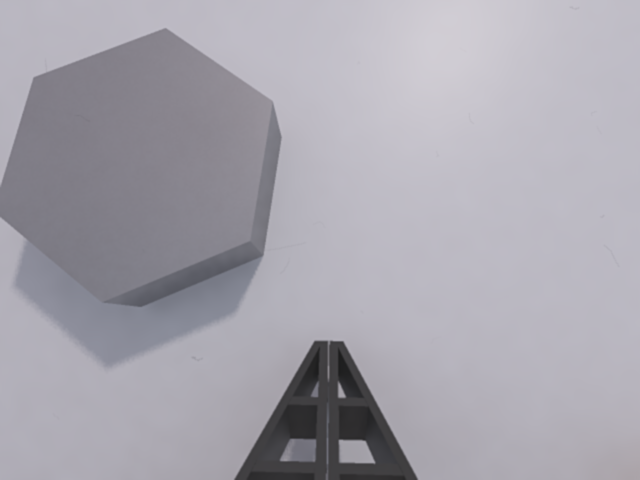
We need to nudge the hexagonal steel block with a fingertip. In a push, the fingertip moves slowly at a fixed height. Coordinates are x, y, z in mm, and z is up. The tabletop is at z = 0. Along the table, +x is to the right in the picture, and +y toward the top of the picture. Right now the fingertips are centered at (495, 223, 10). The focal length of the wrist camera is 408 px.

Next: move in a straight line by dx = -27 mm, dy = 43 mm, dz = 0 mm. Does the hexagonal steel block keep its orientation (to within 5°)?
No

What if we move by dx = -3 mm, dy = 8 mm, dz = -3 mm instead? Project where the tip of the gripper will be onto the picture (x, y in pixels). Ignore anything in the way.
(318, 326)

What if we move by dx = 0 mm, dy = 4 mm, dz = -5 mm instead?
(328, 339)

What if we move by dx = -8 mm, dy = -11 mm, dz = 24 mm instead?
(291, 414)
